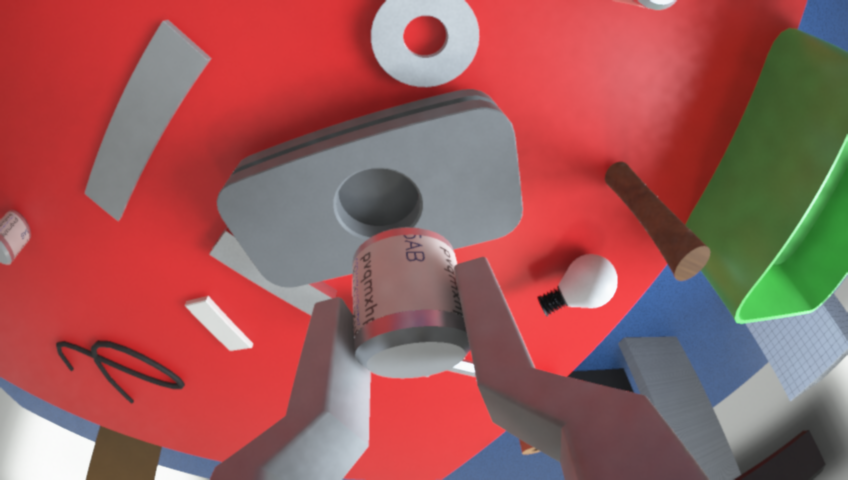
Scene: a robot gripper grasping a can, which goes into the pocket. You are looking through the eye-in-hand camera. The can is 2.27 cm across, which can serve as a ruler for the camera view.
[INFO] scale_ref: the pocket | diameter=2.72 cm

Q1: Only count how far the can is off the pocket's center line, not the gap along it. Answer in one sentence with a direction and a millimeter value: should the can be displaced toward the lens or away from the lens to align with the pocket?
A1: It should be displaced 10.7 mm away from the lens.

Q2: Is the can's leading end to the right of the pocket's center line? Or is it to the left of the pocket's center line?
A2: right

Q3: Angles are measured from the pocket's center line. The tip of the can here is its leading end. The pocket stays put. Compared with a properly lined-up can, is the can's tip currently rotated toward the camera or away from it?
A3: The tip is rotated 10° toward the camera.

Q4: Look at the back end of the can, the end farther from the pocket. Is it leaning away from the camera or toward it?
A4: Away

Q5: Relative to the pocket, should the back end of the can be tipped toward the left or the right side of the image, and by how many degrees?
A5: Toward the left side, 3 degrees

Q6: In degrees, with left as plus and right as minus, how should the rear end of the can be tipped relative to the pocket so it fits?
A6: +3°
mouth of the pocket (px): (378, 206)
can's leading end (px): (402, 255)
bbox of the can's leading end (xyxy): [361, 227, 443, 278]
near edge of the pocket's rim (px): (377, 169)
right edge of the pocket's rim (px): (420, 206)
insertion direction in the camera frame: [-0.09, -0.64, 0.76]
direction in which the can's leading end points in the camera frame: [-0.13, -0.76, 0.63]
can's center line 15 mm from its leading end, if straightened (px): (406, 306)
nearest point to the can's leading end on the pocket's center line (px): (376, 287)
